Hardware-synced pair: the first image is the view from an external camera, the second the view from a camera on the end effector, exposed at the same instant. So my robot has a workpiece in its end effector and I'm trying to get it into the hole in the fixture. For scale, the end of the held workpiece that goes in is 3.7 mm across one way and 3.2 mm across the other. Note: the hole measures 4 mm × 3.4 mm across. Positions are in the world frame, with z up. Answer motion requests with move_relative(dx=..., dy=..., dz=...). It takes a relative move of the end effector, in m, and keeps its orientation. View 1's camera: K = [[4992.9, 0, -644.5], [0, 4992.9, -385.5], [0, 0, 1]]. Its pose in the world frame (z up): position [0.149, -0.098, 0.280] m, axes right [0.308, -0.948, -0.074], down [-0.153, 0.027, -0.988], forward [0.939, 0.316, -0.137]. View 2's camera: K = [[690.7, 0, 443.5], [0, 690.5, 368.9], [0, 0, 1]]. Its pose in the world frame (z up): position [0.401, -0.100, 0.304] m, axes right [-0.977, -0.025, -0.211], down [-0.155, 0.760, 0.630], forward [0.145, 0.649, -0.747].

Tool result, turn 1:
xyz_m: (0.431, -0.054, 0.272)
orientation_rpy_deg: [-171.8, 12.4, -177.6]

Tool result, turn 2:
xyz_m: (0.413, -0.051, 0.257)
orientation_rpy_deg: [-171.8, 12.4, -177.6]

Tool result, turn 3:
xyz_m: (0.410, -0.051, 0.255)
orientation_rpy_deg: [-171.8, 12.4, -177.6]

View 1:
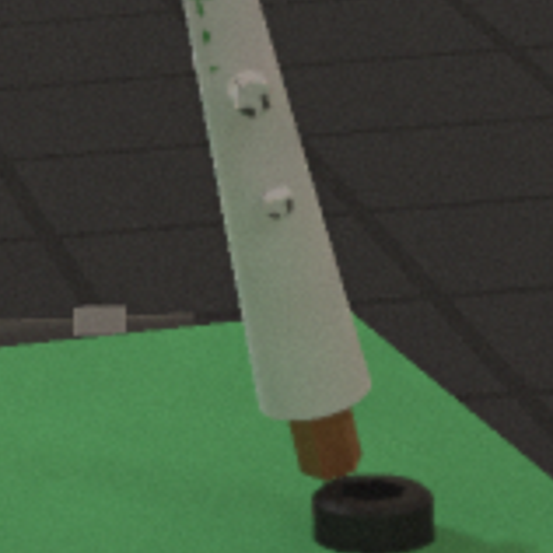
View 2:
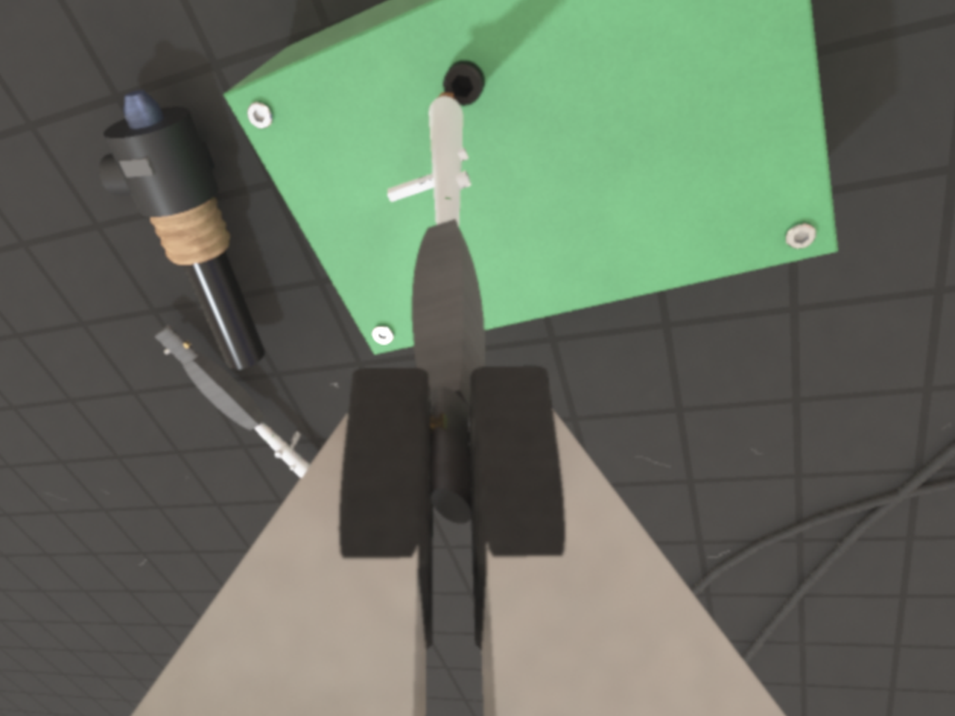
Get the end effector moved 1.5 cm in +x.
move_relative(dx=0.015, dy=0.000, dz=0.000)
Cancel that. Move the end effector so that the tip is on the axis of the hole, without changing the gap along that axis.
move_relative(dx=-0.003, dy=-0.003, dz=0.000)
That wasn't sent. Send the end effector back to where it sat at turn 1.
move_relative(dx=0.021, dy=-0.003, dz=0.017)
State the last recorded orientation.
[-171.8, 12.4, -177.6]
